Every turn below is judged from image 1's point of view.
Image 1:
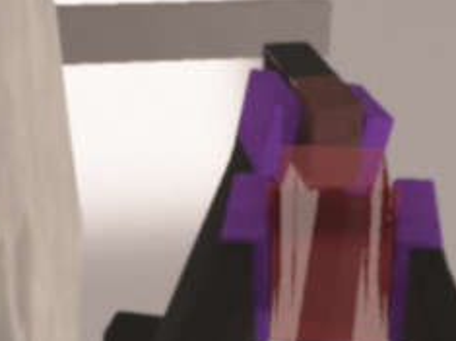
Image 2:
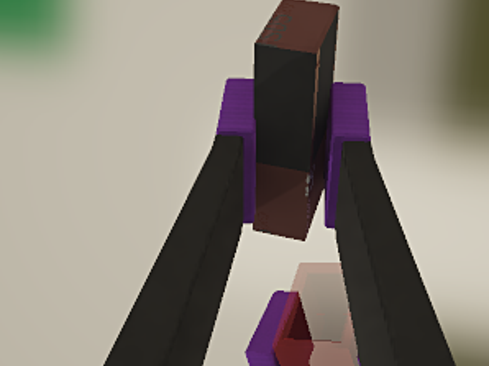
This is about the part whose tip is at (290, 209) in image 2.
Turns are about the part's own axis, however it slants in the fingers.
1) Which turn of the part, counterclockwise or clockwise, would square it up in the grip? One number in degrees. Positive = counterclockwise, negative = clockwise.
-13
